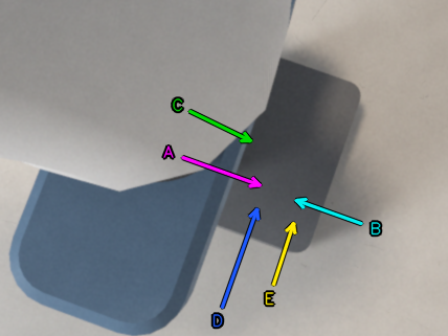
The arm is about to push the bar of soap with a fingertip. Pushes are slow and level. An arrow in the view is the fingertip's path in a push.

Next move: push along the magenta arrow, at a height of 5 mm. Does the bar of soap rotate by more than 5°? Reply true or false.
true
